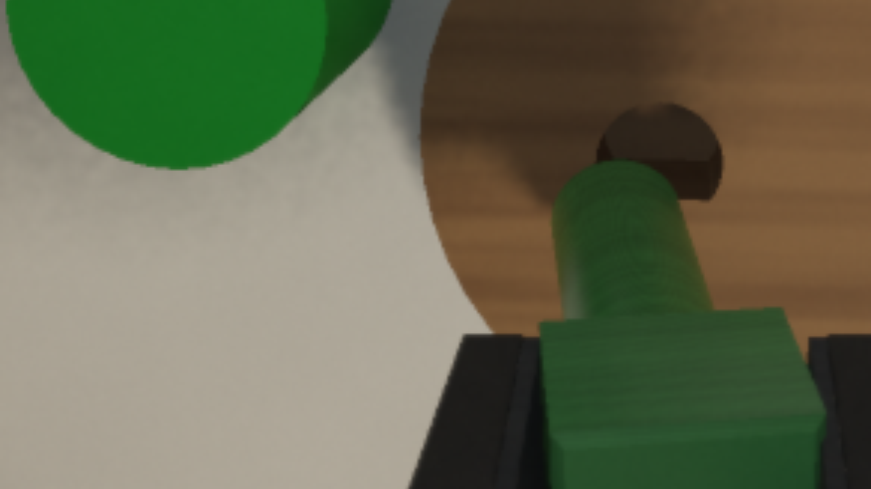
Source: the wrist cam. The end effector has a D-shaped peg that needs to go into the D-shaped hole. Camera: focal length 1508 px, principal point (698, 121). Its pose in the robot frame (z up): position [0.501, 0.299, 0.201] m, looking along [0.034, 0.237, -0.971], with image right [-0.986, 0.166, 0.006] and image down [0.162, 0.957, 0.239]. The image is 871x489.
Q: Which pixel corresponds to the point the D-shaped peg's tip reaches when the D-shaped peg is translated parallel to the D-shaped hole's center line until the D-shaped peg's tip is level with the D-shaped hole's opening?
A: (618, 199)
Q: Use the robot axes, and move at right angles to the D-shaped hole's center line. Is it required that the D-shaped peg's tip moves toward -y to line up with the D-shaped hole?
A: yes
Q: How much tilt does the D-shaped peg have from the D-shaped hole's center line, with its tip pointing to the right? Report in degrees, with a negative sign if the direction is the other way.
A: -9
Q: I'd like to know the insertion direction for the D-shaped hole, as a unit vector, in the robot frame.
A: [0.00, 0.00, -1.00]
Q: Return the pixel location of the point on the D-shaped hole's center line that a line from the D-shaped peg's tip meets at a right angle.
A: (658, 180)
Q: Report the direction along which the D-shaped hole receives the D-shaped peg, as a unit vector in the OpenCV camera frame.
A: [-0.01, -0.24, 0.97]
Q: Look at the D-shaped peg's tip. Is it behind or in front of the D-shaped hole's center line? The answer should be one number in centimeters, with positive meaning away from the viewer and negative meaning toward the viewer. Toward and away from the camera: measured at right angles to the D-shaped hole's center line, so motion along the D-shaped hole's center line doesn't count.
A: 0.51
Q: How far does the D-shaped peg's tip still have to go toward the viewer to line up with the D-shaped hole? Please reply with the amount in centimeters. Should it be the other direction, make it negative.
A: 0.51
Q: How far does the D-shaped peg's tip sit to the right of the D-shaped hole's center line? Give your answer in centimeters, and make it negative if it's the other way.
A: -0.45
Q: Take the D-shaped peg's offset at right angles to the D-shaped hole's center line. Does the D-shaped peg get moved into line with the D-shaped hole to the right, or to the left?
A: right
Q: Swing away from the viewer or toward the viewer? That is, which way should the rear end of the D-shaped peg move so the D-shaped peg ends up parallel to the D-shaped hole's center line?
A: toward
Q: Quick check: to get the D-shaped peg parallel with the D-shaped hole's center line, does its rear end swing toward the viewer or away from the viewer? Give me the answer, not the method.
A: toward
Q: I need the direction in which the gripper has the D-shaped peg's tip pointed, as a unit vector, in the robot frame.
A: [0.12, -0.14, -0.98]
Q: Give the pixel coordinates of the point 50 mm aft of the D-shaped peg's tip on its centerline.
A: (668, 449)
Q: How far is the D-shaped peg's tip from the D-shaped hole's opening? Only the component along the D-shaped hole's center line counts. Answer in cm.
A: 0.73 cm
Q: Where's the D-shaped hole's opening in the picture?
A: (659, 164)
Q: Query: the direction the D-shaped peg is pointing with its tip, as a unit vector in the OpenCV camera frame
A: [-0.14, -0.35, 0.93]
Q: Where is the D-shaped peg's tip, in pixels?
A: (615, 217)
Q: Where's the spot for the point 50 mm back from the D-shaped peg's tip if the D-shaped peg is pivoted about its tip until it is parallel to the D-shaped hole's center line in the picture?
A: (588, 390)
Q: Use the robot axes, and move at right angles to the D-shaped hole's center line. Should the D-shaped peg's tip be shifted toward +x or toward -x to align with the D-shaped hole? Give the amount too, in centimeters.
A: -x, 0.58 cm
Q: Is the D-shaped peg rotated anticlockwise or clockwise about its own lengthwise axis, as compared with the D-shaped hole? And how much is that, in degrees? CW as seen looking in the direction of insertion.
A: anticlockwise, 2°
